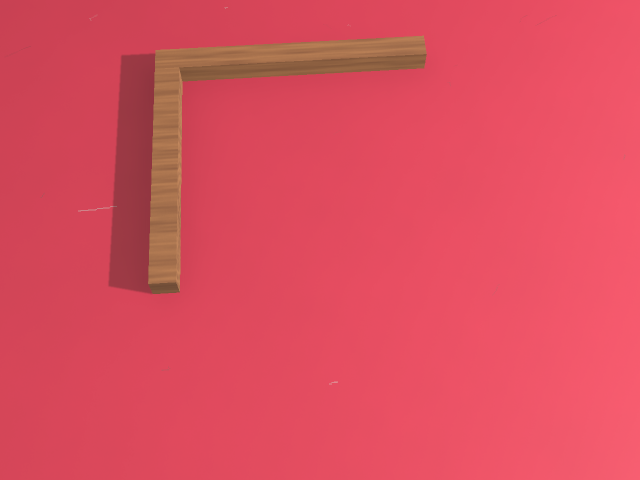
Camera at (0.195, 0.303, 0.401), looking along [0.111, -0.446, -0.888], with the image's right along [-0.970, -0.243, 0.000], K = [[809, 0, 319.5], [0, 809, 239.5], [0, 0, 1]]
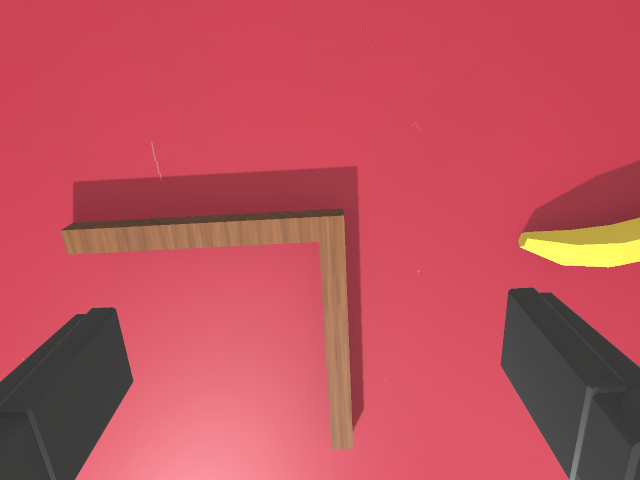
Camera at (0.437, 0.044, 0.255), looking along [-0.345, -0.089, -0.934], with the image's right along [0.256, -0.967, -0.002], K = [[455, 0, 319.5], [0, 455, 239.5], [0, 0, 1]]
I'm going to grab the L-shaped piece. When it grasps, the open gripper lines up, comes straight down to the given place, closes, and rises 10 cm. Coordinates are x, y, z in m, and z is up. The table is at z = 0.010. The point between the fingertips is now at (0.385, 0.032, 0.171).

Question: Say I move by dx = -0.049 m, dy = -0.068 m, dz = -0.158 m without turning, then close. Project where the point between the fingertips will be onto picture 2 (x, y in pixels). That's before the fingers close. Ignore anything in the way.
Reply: (407, 282)

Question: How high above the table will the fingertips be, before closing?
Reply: 0.003 m

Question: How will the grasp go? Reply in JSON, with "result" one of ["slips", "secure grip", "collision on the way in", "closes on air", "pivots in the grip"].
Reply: {"result": "collision on the way in"}
